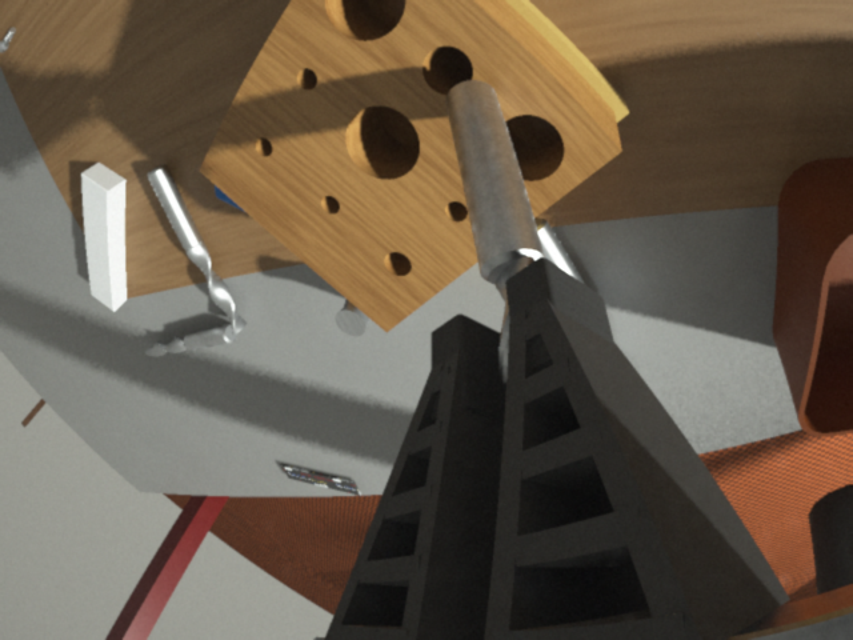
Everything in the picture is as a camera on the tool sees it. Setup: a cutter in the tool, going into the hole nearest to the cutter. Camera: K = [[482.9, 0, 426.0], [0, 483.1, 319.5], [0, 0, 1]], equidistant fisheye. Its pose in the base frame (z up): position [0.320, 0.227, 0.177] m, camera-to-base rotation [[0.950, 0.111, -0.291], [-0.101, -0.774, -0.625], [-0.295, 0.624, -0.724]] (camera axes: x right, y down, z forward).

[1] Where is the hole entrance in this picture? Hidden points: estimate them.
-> (447, 70)
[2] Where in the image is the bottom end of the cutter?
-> (470, 96)
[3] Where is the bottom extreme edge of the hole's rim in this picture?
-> (447, 95)
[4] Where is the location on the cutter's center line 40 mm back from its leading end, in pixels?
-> (503, 227)
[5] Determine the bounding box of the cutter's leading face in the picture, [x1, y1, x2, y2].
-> [449, 81, 490, 111]
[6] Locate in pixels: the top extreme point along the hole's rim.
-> (447, 45)
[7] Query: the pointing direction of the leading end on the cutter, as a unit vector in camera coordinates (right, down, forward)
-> [-0.11, -0.91, 0.41]
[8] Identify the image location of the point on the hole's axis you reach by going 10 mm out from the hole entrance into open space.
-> (436, 78)
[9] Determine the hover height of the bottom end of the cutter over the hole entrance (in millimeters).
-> 3.0 mm
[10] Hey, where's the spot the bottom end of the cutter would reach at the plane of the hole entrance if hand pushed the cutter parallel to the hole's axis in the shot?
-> (472, 94)
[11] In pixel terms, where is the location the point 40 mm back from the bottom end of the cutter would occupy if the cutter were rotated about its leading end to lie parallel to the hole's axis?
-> (419, 149)
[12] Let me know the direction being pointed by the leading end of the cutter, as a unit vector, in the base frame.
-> [-0.33, 0.46, -0.83]
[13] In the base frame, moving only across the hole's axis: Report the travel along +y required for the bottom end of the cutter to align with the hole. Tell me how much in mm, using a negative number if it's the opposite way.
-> 6.3
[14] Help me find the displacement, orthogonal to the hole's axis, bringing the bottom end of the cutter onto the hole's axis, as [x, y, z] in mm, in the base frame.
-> [-5.9, 6.3, 0.0]
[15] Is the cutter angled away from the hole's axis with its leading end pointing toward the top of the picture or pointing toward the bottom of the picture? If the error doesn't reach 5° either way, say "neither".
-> up
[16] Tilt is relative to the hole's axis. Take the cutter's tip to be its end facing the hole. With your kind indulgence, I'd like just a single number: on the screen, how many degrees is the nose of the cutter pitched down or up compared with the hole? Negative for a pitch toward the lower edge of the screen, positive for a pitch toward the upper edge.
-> +25°
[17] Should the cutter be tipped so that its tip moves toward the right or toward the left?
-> Its tip should move toward the right.
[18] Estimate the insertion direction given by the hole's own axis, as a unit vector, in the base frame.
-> [0.00, 0.00, -1.00]
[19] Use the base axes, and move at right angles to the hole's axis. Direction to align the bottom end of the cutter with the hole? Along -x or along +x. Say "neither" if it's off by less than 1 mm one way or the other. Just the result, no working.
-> -x
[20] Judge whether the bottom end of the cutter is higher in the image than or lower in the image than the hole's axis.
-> lower
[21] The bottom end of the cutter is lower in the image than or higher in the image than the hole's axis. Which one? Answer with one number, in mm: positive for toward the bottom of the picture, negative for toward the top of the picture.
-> 5.6
